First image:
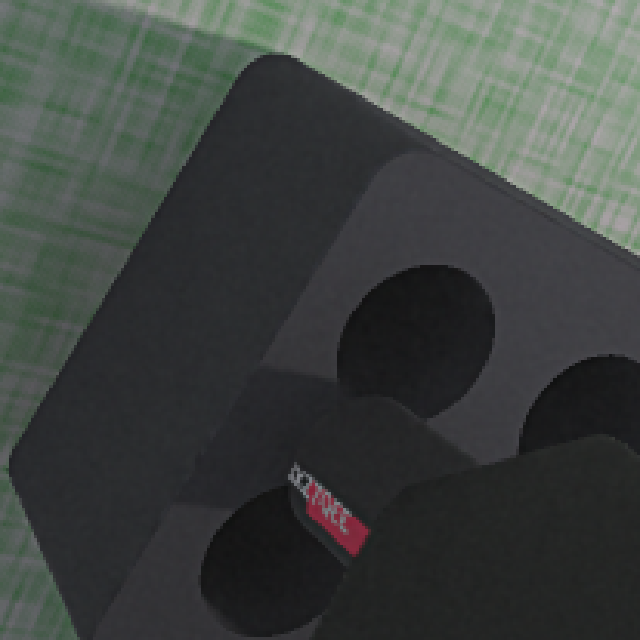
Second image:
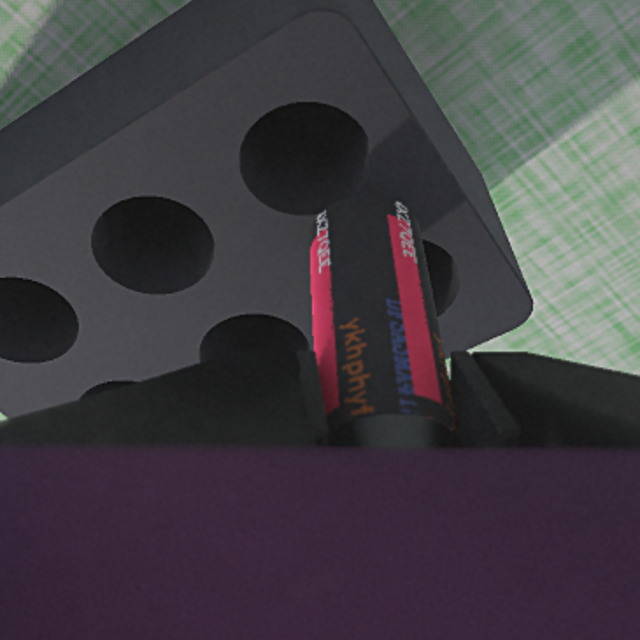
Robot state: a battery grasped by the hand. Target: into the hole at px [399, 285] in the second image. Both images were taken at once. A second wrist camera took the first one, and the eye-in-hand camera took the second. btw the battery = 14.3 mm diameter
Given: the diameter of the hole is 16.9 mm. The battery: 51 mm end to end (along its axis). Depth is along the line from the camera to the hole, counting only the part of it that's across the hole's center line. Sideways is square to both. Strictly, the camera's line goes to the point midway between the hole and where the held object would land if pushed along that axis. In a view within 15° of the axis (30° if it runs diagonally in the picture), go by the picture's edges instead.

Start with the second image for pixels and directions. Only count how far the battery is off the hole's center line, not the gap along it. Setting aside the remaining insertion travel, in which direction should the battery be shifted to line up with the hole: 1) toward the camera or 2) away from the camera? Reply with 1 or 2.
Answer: 2

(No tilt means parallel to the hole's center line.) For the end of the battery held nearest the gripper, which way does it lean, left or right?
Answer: left

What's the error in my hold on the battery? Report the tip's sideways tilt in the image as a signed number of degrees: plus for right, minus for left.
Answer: 2°

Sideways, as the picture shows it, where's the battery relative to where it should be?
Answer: Too far left

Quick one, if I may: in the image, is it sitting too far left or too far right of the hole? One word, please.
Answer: left

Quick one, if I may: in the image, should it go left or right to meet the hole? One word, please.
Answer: right

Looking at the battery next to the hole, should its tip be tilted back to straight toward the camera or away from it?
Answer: Its tip should be tilted back away from the camera.

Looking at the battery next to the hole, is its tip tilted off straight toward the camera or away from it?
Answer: Its tip is tilted off toward the camera.
